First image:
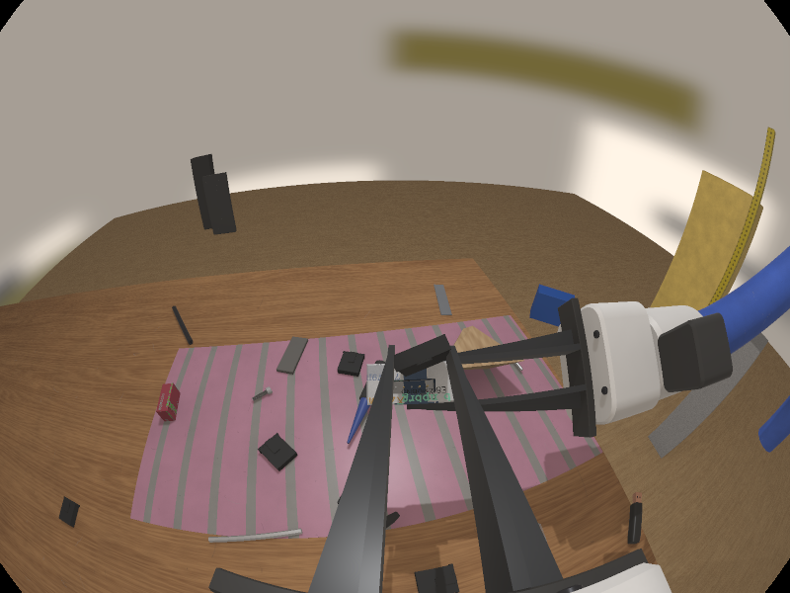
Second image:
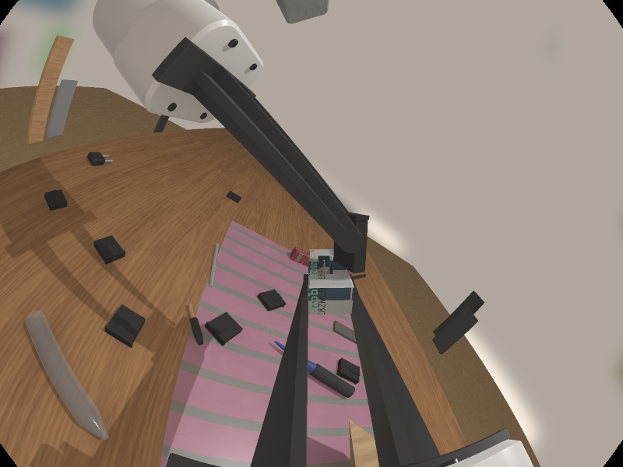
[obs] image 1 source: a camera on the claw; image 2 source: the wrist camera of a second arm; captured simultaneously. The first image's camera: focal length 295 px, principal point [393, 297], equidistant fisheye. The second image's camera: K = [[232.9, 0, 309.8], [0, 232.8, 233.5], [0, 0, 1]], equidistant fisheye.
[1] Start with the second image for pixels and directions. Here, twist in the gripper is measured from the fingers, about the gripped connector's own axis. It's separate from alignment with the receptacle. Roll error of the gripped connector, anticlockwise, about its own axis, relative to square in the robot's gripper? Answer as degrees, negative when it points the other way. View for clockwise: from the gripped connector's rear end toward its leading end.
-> 22
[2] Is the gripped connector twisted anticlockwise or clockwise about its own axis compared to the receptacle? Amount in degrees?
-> 19° anticlockwise
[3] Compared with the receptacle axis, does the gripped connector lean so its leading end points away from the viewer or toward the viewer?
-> toward
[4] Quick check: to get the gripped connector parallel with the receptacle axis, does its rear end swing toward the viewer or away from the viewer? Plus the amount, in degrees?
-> 8° toward
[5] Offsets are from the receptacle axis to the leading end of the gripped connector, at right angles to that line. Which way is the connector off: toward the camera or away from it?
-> Toward the camera, 5.6 mm.
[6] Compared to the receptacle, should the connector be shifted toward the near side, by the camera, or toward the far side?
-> Toward the far side, 5.6 mm.
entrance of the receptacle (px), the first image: [411, 386]
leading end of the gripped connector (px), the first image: [424, 362]
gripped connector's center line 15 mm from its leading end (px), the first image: [422, 357]
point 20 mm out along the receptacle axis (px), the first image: [413, 383]
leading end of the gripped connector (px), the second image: [348, 266]
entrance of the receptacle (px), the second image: [324, 263]
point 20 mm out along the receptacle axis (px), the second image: [325, 230]
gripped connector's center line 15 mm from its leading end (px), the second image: [349, 239]
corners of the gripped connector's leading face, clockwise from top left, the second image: [333, 260], [343, 259], [364, 272], [353, 273]
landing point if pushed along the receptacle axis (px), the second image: [347, 269]
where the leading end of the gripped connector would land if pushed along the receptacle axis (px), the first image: [424, 362]
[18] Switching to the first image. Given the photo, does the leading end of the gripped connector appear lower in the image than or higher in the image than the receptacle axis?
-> higher
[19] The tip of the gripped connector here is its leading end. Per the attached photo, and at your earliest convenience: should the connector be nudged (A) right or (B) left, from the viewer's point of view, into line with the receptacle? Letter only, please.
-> B
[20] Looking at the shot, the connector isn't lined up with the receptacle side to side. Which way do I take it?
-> Left
